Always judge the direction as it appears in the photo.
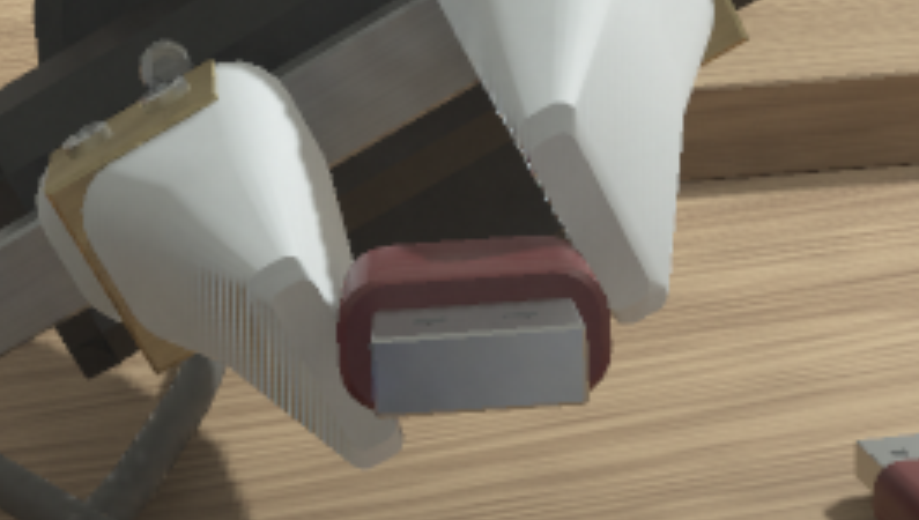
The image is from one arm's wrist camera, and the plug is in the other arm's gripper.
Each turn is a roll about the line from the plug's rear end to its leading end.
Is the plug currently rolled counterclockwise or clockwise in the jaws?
clockwise
